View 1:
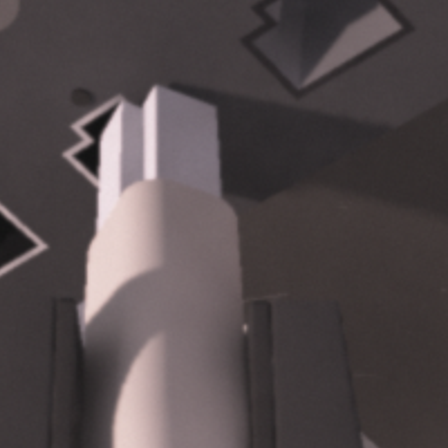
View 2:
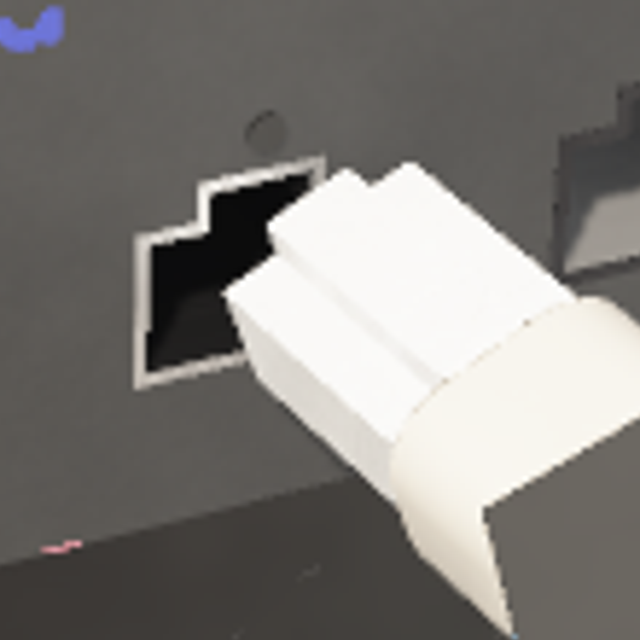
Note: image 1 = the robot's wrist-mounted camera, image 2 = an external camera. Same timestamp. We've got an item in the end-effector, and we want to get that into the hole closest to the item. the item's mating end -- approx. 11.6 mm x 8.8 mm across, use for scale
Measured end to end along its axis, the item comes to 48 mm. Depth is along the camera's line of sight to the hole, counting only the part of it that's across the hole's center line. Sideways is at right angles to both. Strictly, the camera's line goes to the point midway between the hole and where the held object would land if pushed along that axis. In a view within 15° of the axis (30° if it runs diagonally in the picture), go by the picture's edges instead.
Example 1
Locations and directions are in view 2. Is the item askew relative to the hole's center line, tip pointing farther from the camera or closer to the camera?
Closer
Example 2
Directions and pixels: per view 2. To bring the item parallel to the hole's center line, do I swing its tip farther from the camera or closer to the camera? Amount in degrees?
Farther, 7 deg
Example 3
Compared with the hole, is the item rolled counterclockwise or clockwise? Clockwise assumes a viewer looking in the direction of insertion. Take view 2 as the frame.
Counterclockwise
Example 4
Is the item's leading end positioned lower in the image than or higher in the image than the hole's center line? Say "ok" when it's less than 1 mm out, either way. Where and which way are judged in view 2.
Higher
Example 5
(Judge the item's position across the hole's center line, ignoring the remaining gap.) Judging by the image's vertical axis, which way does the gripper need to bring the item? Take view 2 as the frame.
Down
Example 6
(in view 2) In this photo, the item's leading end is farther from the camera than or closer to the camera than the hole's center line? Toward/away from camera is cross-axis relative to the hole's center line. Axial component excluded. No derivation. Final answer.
Farther
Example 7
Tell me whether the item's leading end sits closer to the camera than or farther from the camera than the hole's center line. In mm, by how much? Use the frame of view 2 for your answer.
Farther, 2.2 mm
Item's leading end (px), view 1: (161, 135)
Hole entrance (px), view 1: (137, 150)
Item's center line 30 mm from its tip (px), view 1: (162, 354)
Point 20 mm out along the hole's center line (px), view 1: (109, 285)
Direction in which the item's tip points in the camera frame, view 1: [0.05, -0.61, 0.79]
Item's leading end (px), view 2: (330, 268)
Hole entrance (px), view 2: (257, 284)
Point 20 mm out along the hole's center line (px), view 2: (465, 478)
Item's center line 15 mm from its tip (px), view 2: (510, 424)
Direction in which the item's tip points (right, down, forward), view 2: [-0.49, -0.49, 0.72]
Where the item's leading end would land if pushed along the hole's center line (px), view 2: (323, 261)
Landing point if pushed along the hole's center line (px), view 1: (161, 131)
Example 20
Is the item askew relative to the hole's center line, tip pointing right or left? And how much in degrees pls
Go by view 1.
Left, 7 deg
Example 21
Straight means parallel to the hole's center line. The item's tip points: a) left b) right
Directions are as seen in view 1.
a
